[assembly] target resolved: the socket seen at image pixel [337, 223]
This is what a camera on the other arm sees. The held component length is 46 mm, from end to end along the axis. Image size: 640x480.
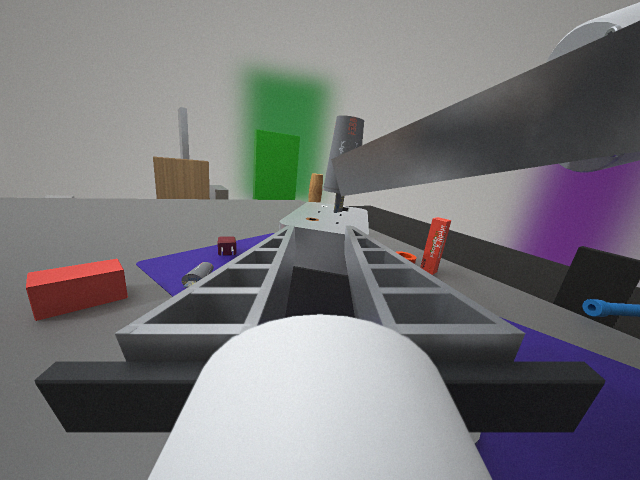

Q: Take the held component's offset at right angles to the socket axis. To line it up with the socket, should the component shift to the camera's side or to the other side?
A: the other side
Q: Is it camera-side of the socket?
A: Yes.
